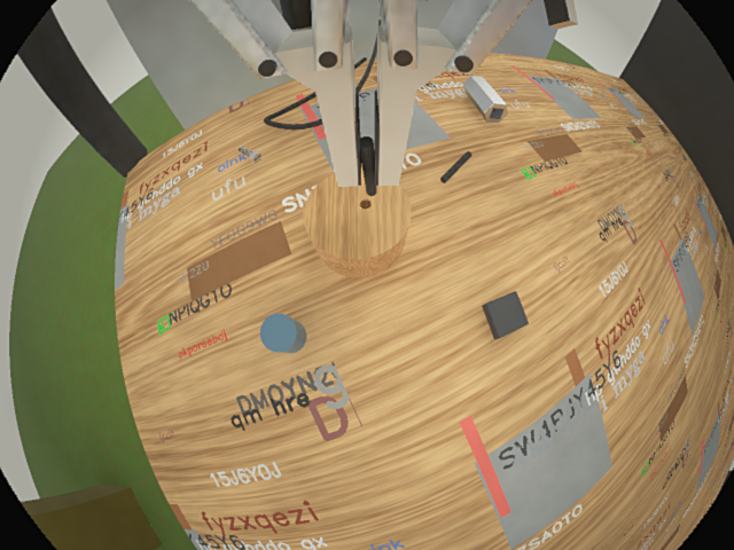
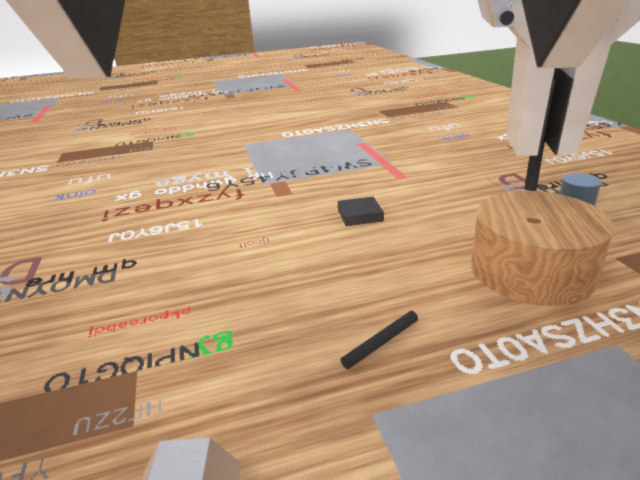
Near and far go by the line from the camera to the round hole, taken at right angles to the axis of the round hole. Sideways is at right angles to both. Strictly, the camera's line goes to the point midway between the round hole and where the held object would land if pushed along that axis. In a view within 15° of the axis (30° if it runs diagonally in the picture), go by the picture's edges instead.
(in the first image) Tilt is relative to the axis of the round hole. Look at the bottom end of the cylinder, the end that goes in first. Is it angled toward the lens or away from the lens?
away
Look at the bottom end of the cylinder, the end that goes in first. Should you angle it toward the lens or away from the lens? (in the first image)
toward
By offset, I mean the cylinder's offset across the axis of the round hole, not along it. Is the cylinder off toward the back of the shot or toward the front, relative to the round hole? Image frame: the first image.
Toward the front
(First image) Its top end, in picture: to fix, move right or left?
right
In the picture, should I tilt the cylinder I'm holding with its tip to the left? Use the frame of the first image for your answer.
Yes
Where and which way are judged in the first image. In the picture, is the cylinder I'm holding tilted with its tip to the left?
No
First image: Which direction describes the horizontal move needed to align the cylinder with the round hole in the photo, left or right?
Left
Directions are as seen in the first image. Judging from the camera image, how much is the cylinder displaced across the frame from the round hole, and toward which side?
3.3 mm toward the right
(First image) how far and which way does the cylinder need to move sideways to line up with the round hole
3.3 mm left
